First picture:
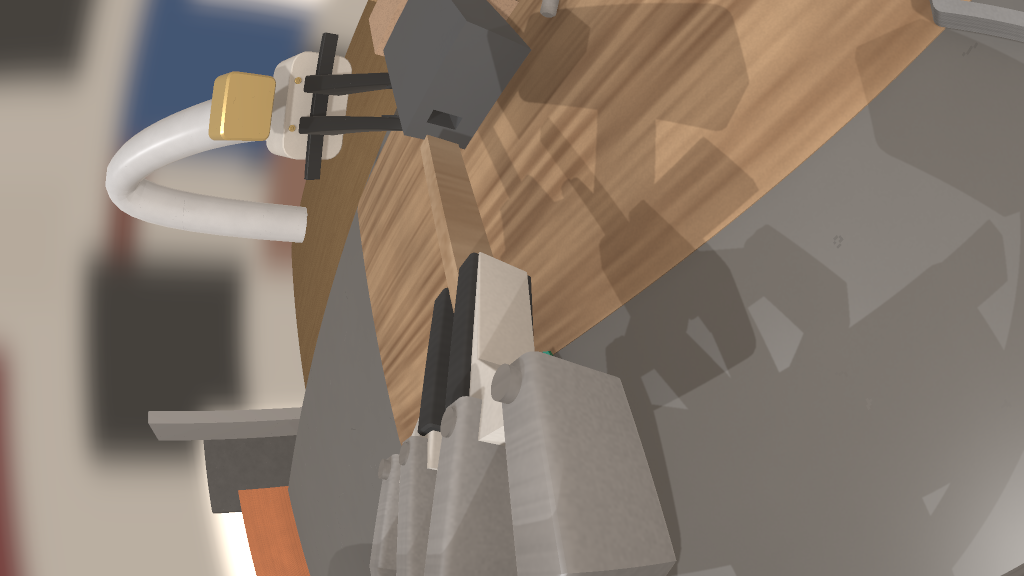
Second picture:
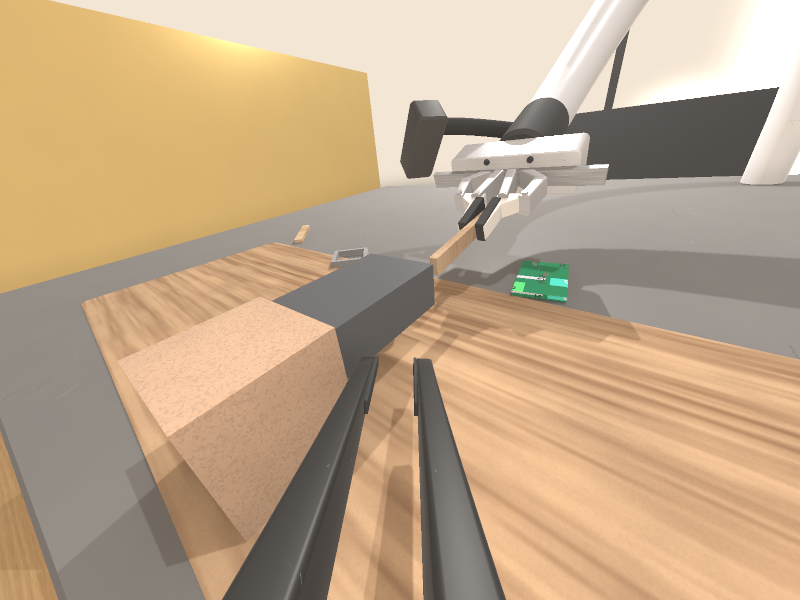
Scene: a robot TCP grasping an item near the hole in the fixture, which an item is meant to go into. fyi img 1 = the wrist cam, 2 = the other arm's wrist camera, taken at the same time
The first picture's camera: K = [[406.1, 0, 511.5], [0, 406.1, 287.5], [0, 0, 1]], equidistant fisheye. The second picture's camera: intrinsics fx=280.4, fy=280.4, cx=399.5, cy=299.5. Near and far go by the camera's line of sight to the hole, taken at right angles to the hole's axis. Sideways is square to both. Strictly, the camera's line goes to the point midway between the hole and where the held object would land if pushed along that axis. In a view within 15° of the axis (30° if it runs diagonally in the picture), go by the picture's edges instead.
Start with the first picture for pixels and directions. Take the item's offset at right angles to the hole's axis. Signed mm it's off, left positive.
4 mm
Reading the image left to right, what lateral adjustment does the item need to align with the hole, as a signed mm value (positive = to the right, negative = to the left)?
+4 mm
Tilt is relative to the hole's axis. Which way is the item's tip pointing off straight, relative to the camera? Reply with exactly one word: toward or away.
away
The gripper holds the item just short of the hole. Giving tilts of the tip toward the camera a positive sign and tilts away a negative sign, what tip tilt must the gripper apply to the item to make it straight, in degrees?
+5°
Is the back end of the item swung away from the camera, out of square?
No
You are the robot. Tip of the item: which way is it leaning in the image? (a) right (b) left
a
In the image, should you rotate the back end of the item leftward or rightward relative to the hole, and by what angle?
Rightward, 3°
